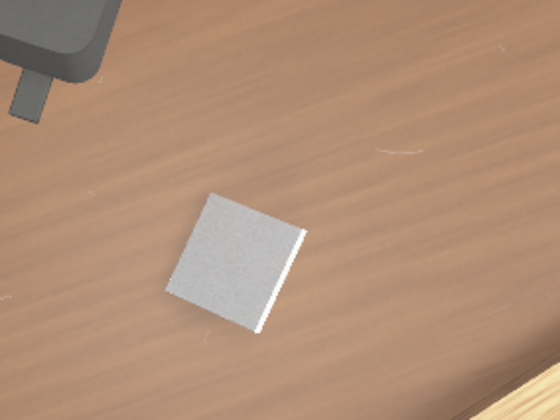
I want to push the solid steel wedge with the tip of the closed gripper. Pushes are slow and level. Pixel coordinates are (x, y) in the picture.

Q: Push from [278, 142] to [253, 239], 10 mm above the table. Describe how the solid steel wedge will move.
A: It slides along with almost no turn.
